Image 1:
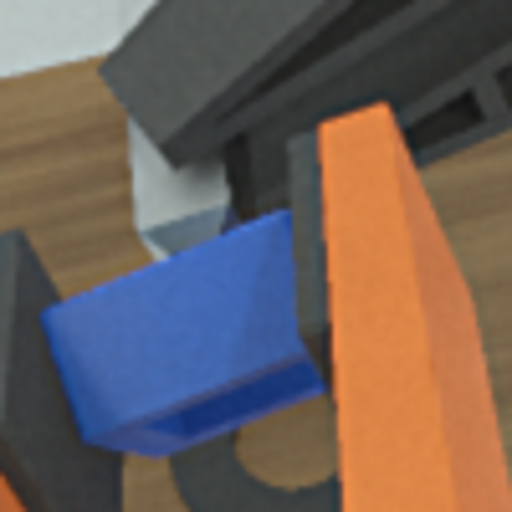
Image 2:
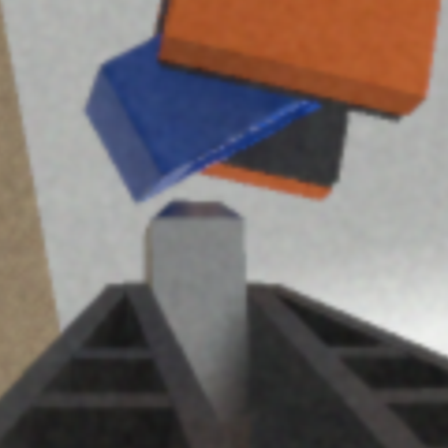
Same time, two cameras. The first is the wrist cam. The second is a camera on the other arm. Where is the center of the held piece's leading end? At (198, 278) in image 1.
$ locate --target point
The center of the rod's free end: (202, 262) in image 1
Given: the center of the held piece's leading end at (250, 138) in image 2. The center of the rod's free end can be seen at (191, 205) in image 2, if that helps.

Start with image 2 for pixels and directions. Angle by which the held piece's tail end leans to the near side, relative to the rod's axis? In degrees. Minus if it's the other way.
+11

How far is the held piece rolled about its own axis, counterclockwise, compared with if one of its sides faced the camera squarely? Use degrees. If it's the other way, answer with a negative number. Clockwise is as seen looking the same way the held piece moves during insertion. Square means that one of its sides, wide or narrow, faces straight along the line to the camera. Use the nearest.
+14

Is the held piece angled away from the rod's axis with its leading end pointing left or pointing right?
right

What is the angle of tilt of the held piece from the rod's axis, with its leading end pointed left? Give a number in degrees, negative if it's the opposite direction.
-27

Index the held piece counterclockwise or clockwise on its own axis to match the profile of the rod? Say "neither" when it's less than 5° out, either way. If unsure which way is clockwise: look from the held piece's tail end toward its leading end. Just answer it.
neither
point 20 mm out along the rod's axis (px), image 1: (225, 474)
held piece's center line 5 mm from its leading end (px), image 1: (220, 340)
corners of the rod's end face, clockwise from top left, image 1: (169, 255), (217, 240), (235, 269), (188, 284)
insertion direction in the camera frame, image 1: [-0.08, -0.78, 0.63]
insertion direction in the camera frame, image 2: [0.00, 0.99, -0.17]
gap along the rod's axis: 5.7 mm
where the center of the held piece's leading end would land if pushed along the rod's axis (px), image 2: (252, 202)
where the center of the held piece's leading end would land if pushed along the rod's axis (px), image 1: (192, 221)
